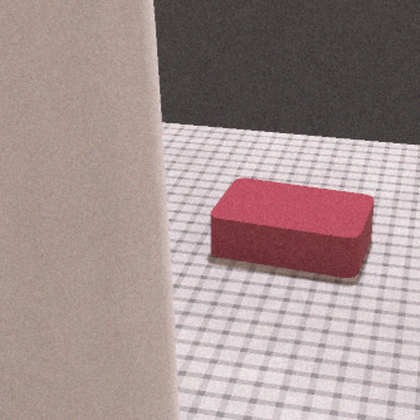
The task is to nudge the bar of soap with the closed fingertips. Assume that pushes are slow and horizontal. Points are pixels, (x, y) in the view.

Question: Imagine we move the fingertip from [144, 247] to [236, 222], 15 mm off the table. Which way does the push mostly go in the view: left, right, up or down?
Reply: right

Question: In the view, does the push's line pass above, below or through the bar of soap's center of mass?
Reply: Above it

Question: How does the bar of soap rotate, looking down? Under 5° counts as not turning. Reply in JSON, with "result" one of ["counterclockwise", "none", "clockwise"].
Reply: {"result": "clockwise"}
